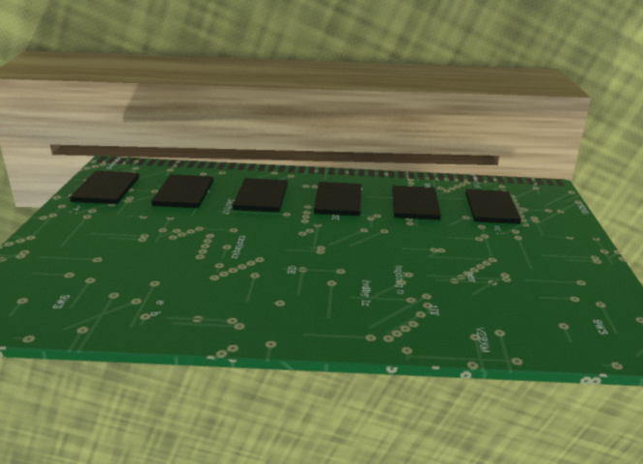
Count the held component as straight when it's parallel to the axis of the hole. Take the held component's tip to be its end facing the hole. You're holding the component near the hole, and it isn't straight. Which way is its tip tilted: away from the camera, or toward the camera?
away
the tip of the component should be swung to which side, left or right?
left
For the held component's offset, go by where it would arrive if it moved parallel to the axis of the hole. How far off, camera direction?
2 mm too close to the camera.
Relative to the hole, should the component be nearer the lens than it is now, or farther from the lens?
Farther
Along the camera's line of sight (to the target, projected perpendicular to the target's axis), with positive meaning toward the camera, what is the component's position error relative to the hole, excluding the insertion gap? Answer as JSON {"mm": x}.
{"mm": 2}
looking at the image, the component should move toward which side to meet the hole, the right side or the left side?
the left side
